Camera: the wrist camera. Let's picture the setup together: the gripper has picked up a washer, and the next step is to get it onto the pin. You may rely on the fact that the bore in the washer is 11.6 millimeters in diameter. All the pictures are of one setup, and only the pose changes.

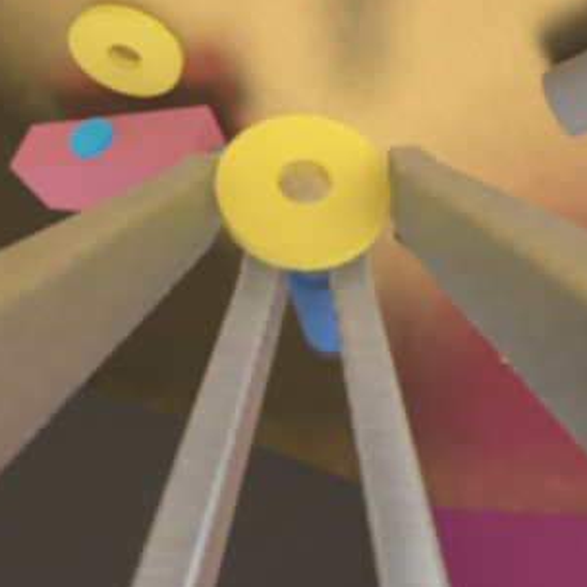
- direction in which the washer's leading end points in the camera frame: [-0.09, 0.61, 0.78]

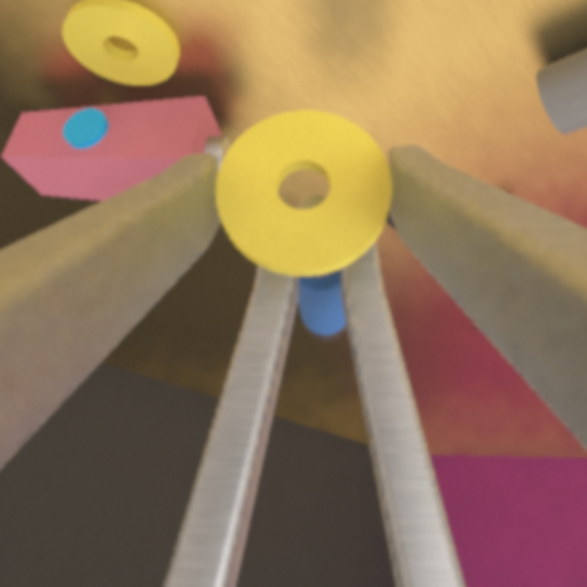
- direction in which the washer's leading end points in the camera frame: [0.04, 0.48, 0.88]

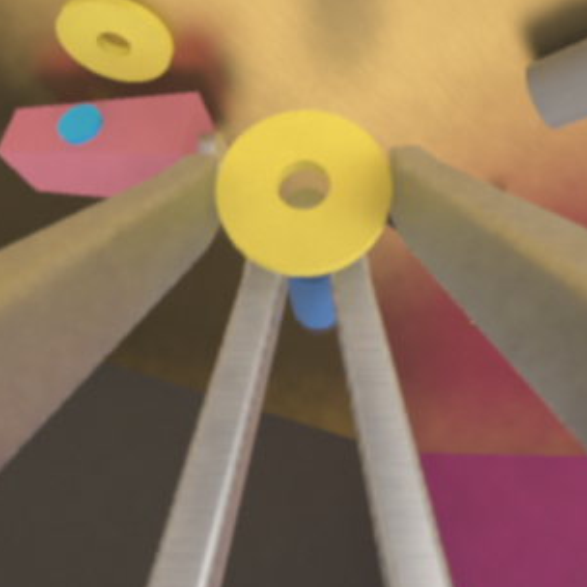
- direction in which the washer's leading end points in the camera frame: [0.04, 0.48, 0.88]

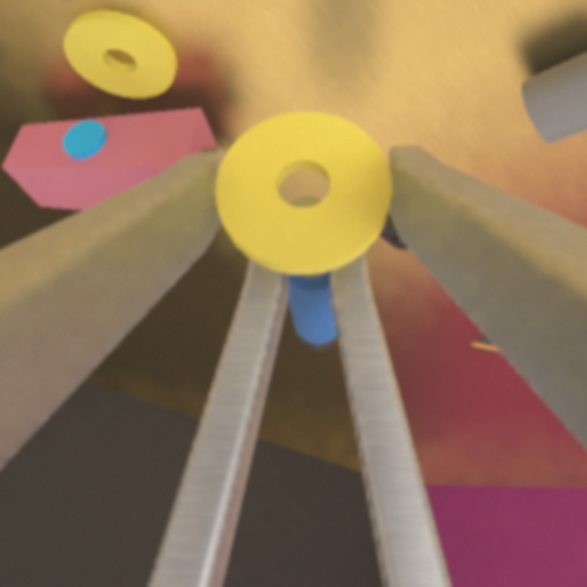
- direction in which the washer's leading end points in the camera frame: [0.04, 0.53, 0.85]

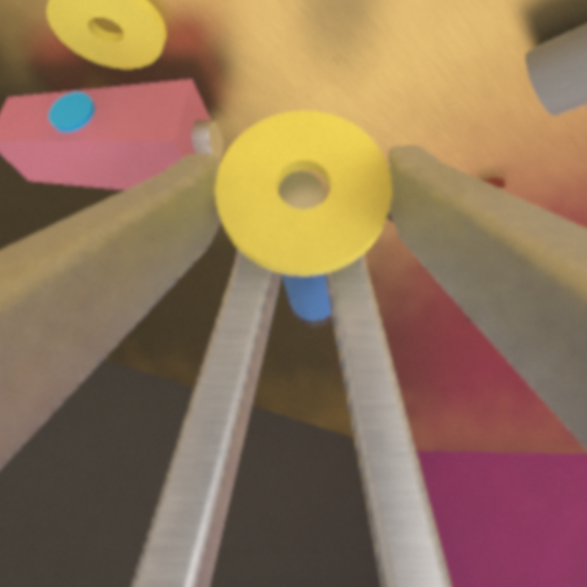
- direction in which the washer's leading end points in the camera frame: [0.01, 0.49, 0.87]

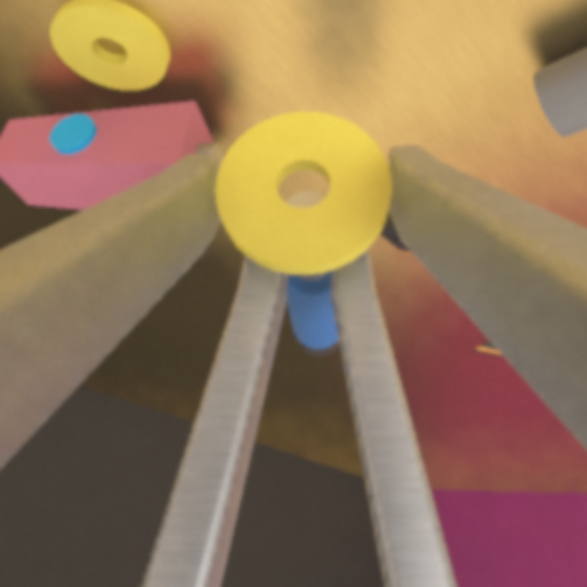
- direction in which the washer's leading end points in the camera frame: [0.04, 0.52, 0.85]

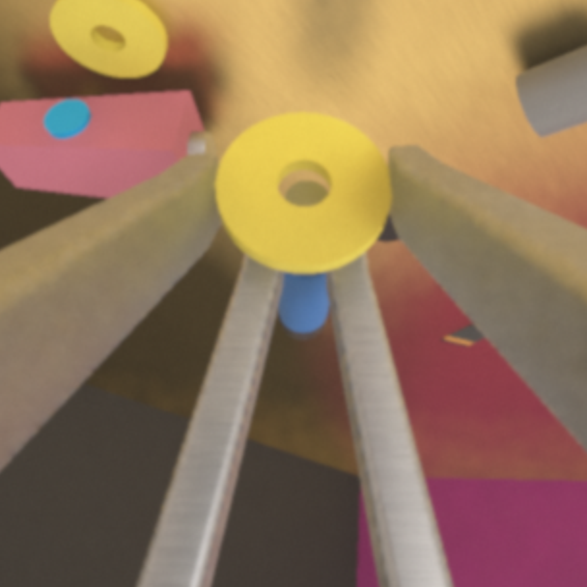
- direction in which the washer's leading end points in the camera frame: [-0.05, 0.55, 0.83]

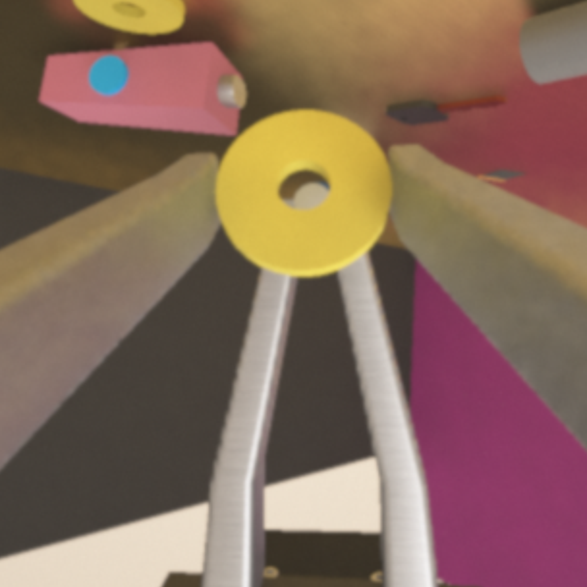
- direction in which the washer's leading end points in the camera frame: [0.04, 0.48, 0.88]
